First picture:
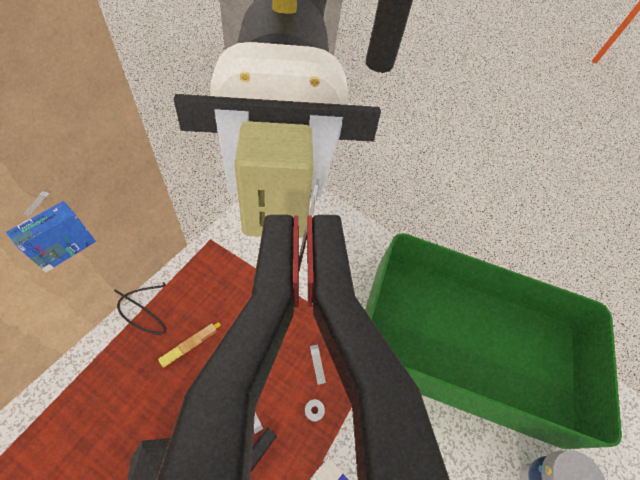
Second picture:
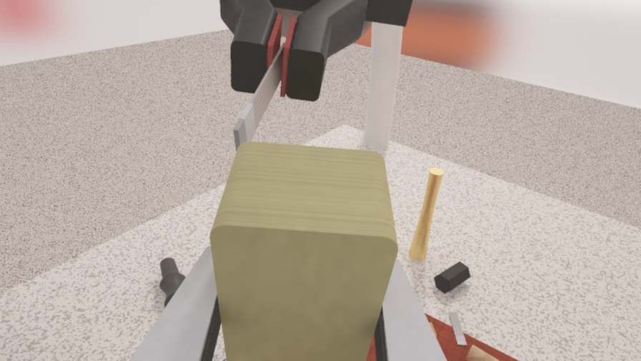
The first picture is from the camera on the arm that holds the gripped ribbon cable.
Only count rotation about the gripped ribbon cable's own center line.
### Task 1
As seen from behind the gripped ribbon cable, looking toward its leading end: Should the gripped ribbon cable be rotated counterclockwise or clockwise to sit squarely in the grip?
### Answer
counterclockwise
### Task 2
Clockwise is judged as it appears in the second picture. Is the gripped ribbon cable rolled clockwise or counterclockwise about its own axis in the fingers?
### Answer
counterclockwise
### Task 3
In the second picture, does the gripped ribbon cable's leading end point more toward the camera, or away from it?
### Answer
toward
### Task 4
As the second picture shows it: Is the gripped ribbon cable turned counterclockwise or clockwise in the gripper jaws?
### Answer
counterclockwise
